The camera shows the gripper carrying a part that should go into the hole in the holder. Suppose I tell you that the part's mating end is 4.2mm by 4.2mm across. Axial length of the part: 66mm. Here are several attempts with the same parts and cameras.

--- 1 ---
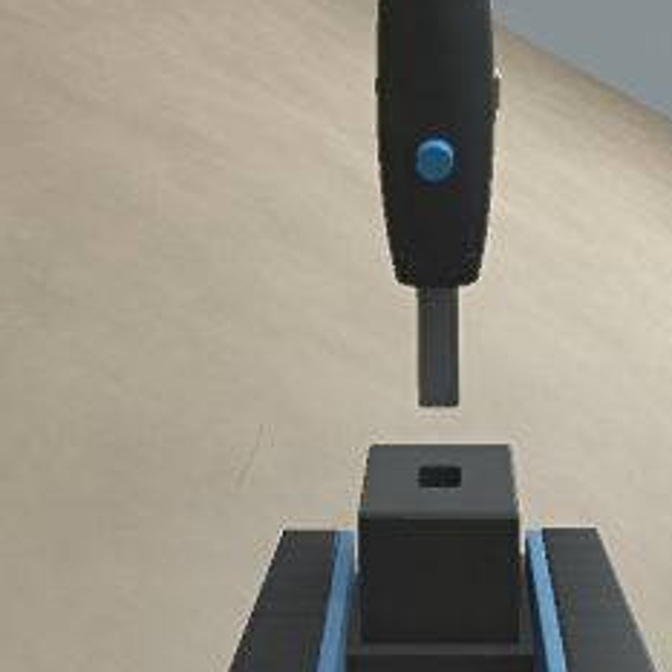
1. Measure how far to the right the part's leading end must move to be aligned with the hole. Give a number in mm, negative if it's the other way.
0.0
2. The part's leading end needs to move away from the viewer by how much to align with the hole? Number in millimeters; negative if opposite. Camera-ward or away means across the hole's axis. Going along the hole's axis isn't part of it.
0.0
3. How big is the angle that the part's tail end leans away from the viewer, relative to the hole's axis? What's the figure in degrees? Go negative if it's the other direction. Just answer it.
0
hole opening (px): (439, 476)
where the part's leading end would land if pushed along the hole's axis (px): (439, 476)

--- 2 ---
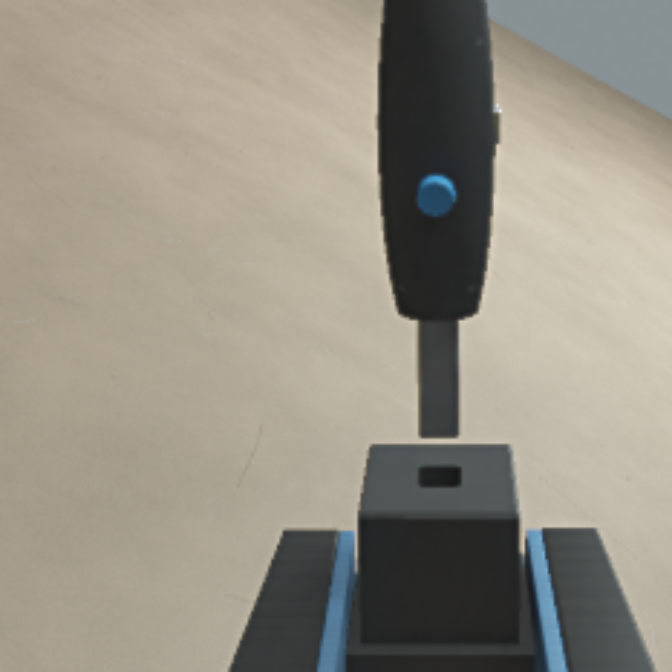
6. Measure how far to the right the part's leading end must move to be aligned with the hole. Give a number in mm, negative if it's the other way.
0.0
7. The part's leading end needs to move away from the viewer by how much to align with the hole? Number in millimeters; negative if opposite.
0.0
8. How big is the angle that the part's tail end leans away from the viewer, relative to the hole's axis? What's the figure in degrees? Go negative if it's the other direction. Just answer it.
0
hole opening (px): (439, 476)
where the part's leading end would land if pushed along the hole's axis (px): (439, 476)

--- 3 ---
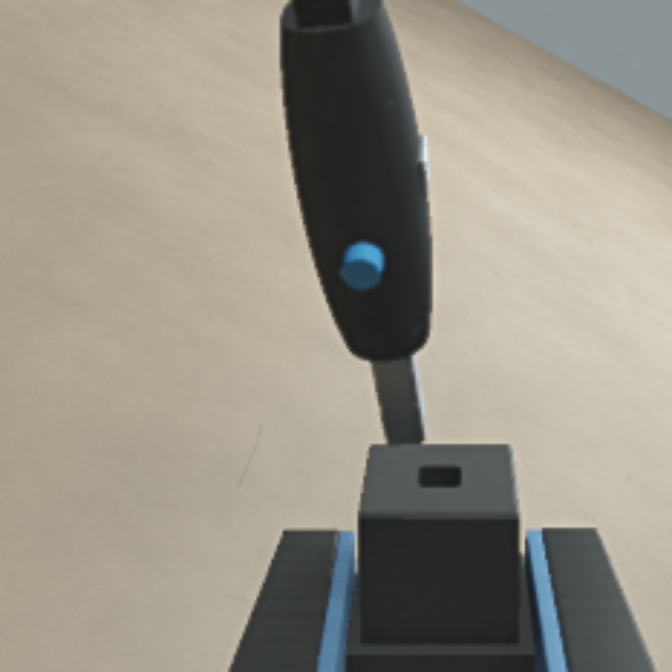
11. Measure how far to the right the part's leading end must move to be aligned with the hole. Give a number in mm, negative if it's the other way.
3.4
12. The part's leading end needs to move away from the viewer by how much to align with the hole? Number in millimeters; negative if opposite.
-1.2
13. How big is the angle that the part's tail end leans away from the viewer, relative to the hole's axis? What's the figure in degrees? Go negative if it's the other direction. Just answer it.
-19
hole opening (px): (439, 476)
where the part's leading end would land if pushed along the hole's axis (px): (407, 471)

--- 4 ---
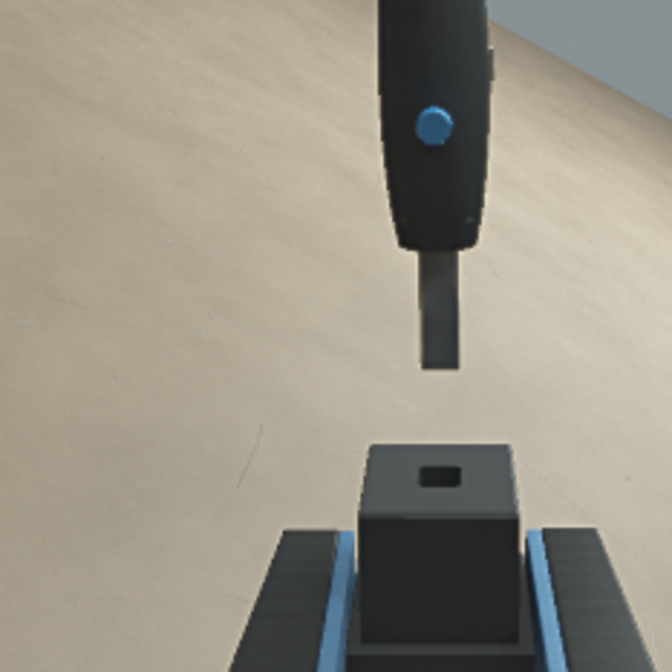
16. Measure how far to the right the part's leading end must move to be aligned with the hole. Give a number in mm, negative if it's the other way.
-0.2
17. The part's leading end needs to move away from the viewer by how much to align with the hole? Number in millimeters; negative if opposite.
-5.5
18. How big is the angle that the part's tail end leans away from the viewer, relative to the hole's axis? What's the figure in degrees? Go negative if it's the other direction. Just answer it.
3
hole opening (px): (439, 476)
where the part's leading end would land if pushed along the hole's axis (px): (441, 452)

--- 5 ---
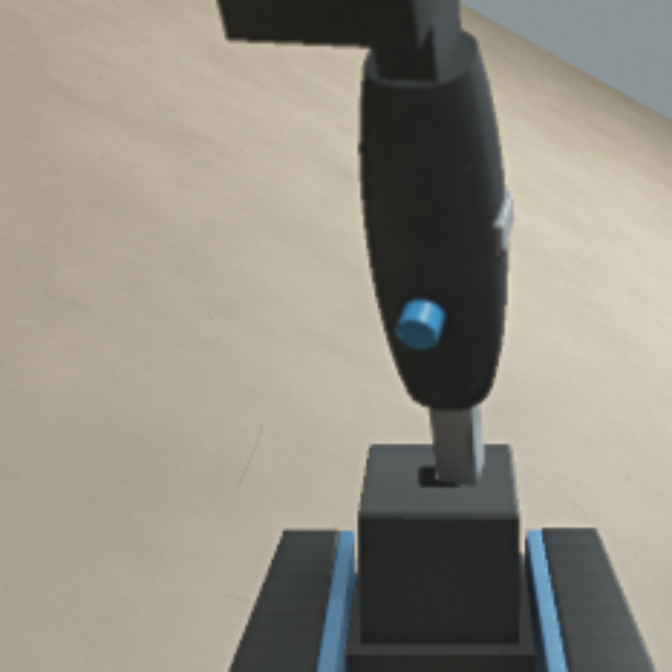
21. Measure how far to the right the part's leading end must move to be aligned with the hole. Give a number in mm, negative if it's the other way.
-2.1
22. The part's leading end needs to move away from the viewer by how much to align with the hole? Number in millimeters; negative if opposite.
3.9
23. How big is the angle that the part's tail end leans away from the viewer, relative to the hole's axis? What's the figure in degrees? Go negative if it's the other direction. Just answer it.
-24
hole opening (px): (439, 476)
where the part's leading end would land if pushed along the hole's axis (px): (460, 494)

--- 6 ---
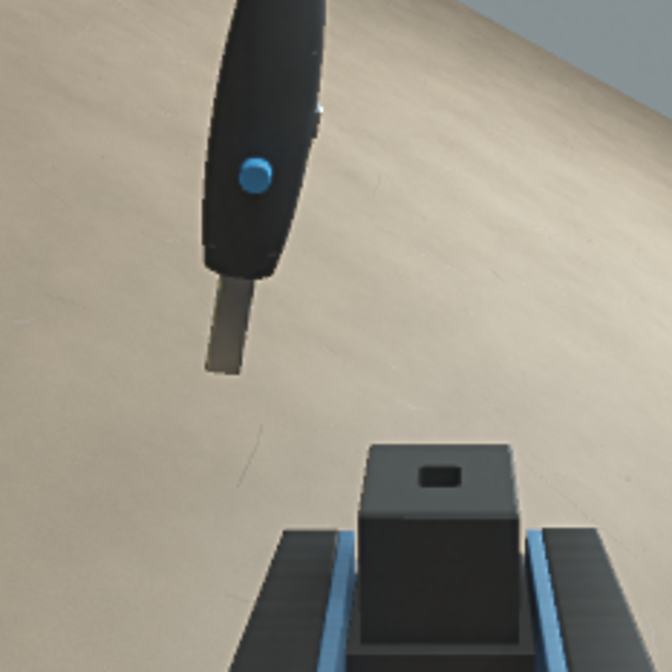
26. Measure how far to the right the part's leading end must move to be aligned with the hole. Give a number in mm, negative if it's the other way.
23.3
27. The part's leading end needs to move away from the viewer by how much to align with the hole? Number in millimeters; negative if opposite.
-21.4
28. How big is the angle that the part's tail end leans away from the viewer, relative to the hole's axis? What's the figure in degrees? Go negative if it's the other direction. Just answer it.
-5
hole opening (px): (439, 476)
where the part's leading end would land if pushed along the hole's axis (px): (225, 405)

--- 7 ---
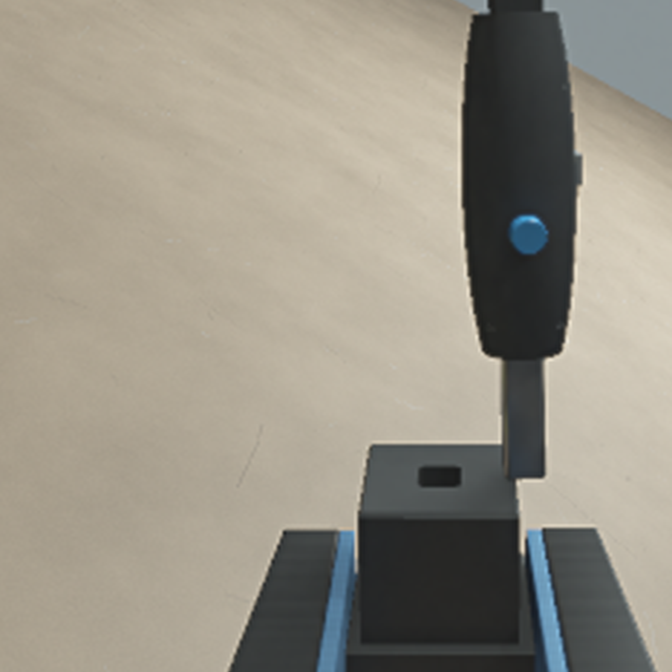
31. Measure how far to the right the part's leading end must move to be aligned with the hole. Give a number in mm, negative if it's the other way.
-8.7
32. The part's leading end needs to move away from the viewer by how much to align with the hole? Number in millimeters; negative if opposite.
-0.6
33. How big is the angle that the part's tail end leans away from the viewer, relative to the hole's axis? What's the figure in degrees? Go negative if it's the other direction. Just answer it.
5
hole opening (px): (439, 476)
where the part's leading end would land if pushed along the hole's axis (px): (524, 474)

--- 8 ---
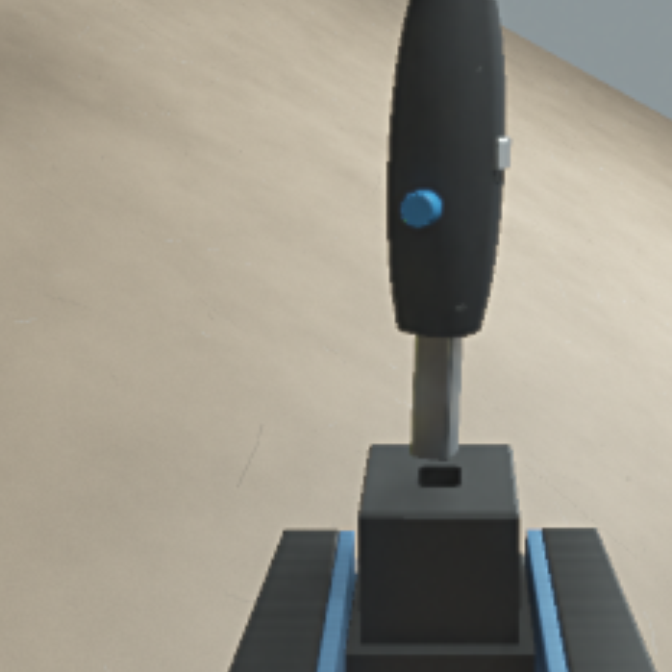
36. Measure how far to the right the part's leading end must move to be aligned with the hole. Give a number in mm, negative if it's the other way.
0.5
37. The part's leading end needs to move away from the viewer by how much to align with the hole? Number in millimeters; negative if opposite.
-1.1
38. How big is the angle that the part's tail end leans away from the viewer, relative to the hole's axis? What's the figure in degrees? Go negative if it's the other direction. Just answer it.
8
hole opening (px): (439, 476)
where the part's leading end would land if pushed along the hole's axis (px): (434, 471)
